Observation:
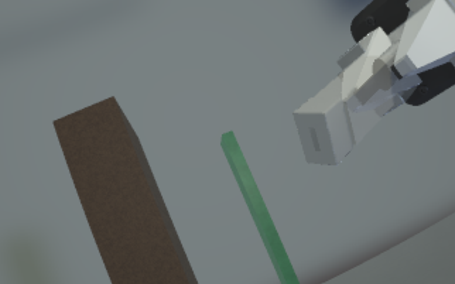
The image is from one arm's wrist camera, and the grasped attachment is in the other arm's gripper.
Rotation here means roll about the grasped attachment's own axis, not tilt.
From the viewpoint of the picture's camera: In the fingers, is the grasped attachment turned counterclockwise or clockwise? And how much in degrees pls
clockwise, 29°

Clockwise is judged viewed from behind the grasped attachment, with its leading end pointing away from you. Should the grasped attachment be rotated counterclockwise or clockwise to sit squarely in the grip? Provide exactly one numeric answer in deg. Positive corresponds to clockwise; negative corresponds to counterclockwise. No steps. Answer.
29

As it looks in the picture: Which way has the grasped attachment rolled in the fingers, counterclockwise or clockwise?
clockwise

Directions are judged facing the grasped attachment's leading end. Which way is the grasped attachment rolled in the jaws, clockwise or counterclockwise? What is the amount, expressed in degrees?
clockwise, 29°
